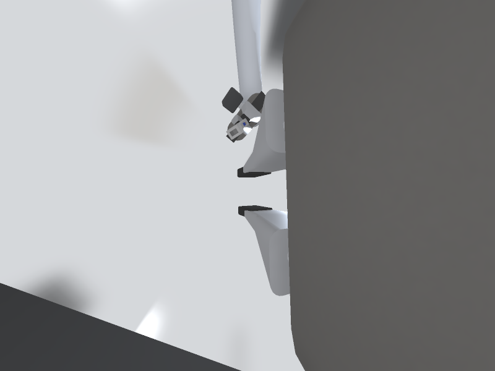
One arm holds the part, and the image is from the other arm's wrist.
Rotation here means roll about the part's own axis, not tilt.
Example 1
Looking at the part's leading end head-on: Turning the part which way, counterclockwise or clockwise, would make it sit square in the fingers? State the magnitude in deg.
Counterclockwise, 17 deg
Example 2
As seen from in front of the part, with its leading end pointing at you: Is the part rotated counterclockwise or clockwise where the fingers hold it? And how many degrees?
Clockwise, 17 deg
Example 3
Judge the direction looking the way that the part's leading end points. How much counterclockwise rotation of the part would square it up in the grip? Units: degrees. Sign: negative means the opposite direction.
-17
